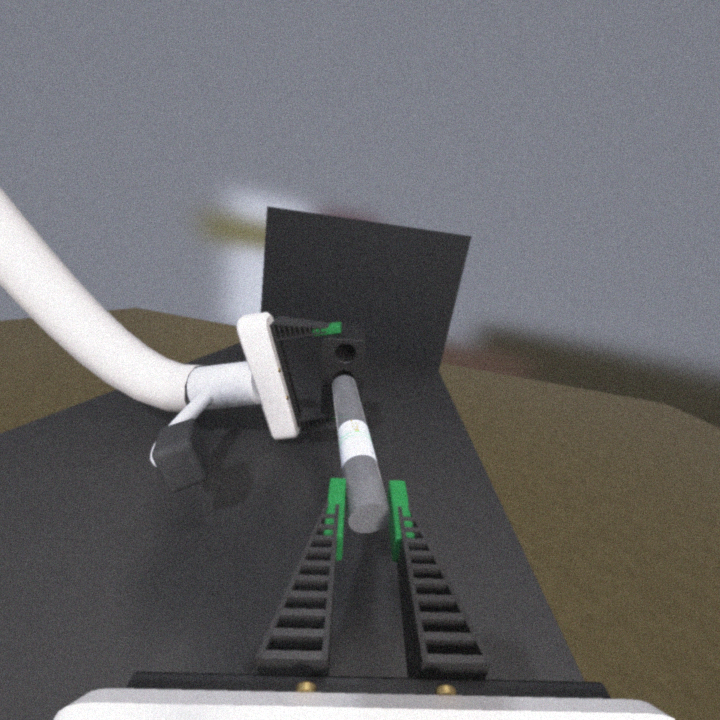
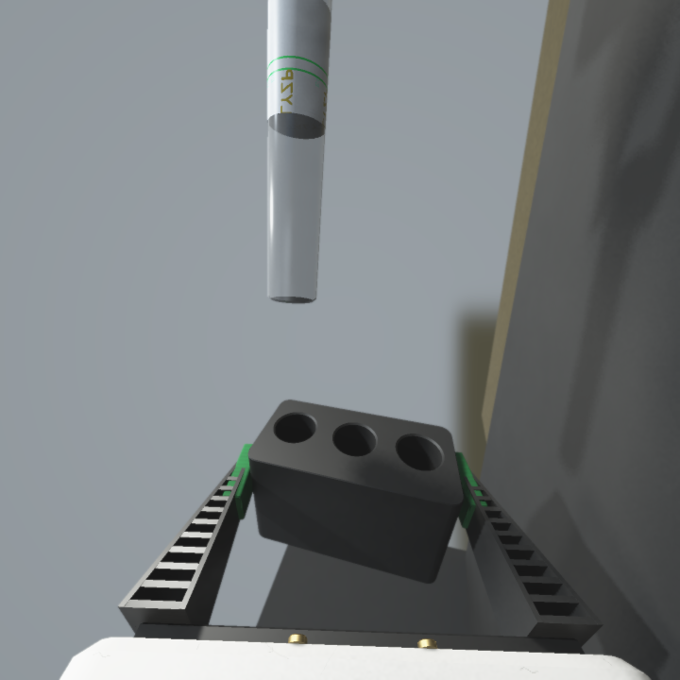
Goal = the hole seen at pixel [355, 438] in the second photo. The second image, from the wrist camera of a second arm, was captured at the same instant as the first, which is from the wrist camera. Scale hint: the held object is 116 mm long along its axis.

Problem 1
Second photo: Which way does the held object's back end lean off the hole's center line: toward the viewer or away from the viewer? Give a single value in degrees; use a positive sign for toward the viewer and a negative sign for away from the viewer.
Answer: -8

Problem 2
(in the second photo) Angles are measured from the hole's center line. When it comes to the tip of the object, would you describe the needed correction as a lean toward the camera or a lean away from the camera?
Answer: Away

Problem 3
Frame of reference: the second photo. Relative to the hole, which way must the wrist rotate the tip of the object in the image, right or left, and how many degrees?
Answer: Right, 2 degrees

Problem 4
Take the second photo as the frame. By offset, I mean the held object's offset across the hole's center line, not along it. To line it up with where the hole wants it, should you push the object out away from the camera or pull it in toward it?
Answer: Pull in

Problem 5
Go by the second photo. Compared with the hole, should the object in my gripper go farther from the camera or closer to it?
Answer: It should go closer to the camera.
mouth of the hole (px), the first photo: (344, 379)
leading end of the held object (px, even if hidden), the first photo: (343, 385)
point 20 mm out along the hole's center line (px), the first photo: (343, 389)
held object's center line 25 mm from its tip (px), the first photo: (347, 402)
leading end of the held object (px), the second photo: (292, 299)
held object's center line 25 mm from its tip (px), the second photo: (294, 232)
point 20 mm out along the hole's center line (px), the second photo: (358, 403)
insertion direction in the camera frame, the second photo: [-0.04, 0.91, 0.42]
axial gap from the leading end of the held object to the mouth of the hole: 63.7 mm
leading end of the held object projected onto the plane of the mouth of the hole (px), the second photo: (296, 424)
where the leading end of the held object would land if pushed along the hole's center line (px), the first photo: (346, 353)
